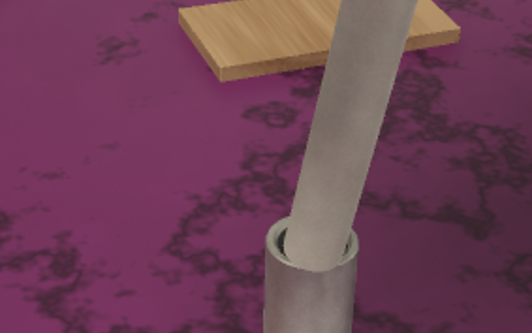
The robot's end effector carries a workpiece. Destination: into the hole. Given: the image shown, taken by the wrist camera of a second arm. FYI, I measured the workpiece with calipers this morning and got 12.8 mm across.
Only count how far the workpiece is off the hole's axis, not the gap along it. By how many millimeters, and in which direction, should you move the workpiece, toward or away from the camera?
5.4 mm away from the camera

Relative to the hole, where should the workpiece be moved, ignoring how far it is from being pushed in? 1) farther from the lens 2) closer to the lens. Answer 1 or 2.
1

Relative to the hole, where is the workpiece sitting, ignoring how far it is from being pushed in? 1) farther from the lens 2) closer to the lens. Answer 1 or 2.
2

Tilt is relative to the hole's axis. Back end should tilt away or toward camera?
away

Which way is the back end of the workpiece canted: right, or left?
It's canted right.
